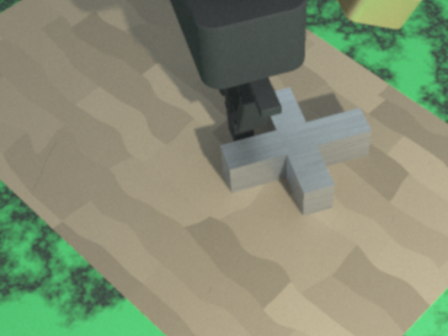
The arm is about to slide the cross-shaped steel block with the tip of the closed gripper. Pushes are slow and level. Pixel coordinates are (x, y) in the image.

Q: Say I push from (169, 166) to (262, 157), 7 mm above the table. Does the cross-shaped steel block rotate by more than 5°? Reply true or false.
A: false
